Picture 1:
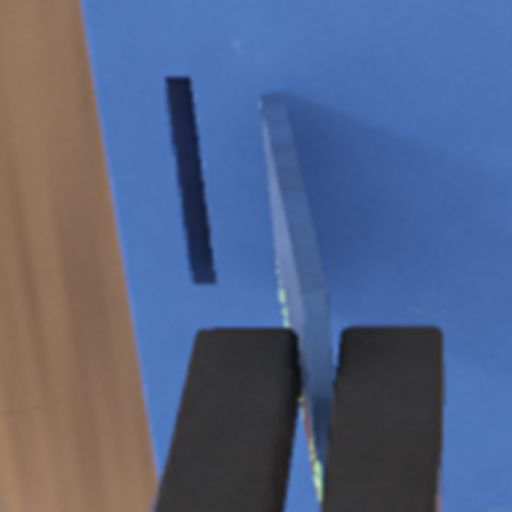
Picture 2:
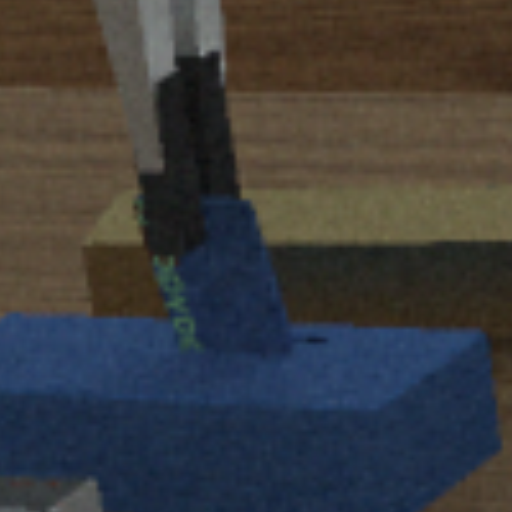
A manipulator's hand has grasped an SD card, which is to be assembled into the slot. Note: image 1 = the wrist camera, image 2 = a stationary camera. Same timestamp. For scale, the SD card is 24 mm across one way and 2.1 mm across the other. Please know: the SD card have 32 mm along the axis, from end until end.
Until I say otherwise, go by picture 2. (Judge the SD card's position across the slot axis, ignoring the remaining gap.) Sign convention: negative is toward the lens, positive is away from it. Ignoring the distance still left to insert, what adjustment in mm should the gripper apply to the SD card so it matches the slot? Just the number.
7
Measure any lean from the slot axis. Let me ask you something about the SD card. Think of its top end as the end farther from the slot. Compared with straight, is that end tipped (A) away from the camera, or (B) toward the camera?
B
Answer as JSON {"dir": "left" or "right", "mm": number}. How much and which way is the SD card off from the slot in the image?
{"dir": "left", "mm": 6}
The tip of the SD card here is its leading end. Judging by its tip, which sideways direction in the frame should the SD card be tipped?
Left
